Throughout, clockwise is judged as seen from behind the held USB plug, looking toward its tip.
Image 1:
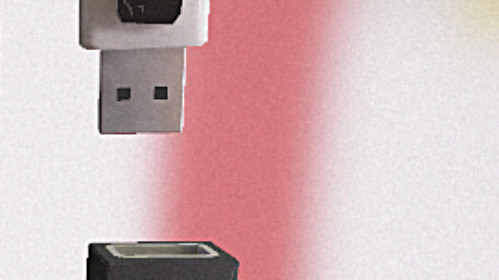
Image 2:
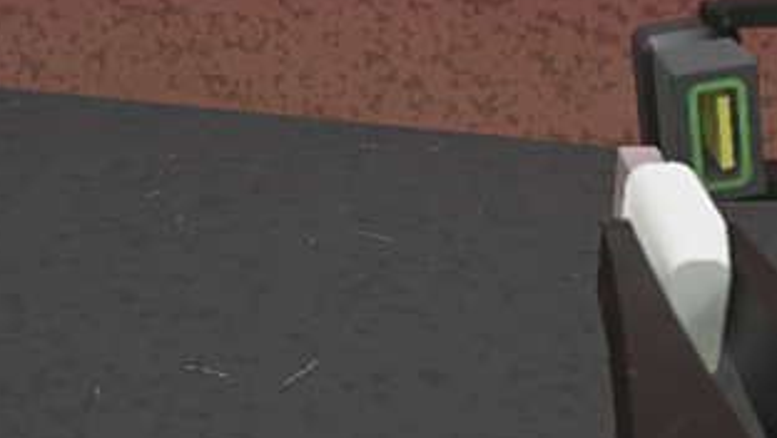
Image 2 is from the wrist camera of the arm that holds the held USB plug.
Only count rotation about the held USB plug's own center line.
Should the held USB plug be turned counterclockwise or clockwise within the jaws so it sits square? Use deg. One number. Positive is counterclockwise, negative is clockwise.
0

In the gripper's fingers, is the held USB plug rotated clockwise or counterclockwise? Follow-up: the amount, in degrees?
0 deg
